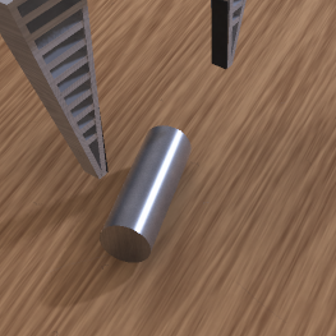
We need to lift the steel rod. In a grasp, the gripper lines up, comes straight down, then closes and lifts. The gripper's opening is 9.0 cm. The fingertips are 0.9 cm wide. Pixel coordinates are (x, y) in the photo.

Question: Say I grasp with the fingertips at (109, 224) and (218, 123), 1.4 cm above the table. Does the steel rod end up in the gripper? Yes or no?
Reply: No
